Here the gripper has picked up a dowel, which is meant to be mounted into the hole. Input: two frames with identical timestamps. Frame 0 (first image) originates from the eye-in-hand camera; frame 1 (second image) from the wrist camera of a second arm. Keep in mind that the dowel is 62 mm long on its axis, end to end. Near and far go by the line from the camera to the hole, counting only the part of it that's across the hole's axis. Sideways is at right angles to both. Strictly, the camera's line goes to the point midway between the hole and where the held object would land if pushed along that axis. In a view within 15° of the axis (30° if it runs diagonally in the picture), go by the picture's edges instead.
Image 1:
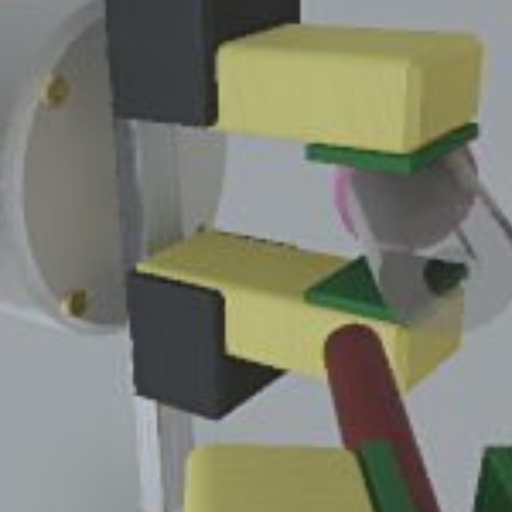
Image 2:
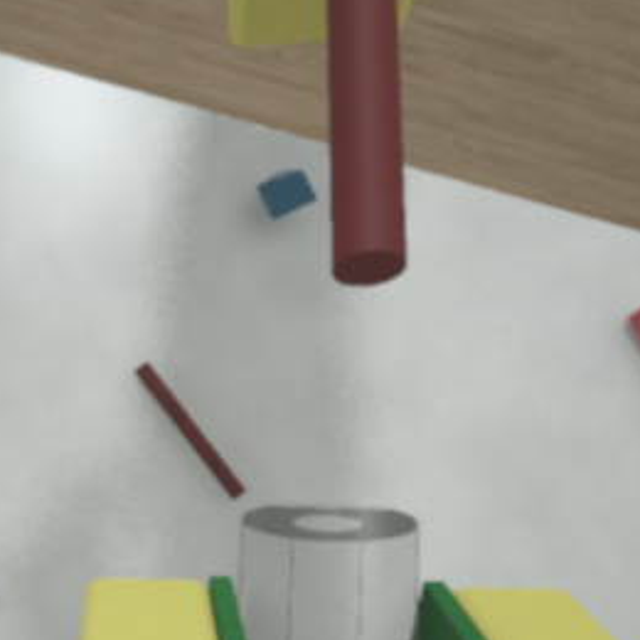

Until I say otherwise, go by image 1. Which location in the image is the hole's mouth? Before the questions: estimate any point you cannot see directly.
(451, 272)
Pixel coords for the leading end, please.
(352, 350)
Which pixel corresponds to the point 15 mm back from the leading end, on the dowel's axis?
(371, 418)
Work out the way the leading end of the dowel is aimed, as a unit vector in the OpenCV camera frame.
[0.05, -0.45, 0.89]
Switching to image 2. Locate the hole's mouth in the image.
(327, 523)
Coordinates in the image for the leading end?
(369, 269)
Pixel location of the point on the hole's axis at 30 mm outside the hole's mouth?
(337, 266)
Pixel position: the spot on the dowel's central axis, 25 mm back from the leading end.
(362, 32)
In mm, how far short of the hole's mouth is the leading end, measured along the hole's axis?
20.4 mm
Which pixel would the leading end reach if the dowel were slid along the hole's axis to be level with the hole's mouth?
(362, 484)
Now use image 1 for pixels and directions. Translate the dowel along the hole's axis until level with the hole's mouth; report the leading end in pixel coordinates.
(328, 270)
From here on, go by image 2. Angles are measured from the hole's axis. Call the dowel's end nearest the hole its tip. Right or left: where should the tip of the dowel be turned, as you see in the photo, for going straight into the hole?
left
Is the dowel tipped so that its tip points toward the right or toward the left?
Its tip points toward the right.
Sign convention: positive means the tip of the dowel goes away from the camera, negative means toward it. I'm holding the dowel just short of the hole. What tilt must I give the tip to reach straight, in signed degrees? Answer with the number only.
-2
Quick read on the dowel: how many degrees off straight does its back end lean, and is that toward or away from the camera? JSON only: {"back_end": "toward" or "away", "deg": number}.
{"back_end": "toward", "deg": 2}
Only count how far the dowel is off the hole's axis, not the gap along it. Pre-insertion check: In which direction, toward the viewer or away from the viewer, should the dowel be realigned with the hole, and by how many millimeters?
Away from the viewer, 15.1 mm
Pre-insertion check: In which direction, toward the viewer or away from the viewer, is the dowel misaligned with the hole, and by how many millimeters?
Toward the viewer, 15.1 mm
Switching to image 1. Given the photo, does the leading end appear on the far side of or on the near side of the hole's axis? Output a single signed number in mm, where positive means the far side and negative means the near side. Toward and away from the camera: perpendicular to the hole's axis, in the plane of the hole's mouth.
-7.0
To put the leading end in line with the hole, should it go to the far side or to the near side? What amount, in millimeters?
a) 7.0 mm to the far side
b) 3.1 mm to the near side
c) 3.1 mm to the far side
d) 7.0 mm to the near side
a
